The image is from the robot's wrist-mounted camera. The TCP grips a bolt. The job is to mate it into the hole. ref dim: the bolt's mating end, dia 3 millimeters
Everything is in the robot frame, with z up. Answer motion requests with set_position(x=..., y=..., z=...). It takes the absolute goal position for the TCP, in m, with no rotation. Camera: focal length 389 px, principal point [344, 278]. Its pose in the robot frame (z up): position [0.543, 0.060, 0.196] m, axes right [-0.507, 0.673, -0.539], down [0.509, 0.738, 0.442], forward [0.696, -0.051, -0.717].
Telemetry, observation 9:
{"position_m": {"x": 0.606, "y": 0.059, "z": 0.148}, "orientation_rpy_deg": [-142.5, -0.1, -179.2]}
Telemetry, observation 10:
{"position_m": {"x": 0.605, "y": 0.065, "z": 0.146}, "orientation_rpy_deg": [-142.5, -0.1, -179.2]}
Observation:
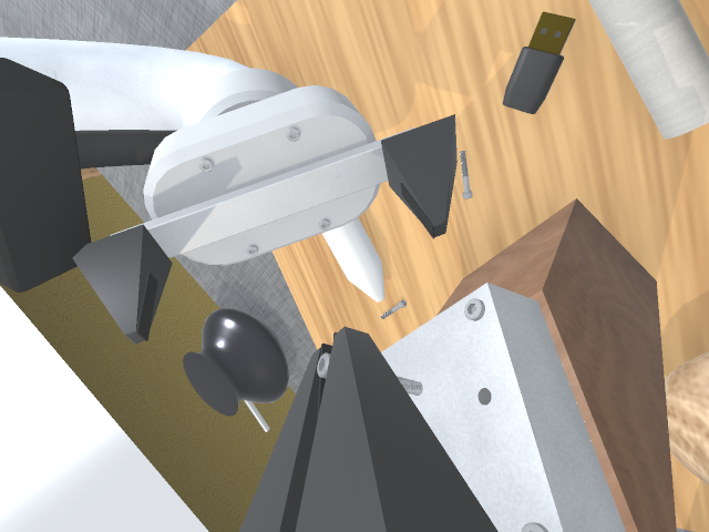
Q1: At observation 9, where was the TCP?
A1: {"x": 0.606, "y": 0.059, "z": 0.148}
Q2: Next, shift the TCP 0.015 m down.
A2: set_position(x=0.605, y=0.065, z=0.131)
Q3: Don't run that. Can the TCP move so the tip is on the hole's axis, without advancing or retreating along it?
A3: set_position(x=0.605, y=0.064, z=0.145)
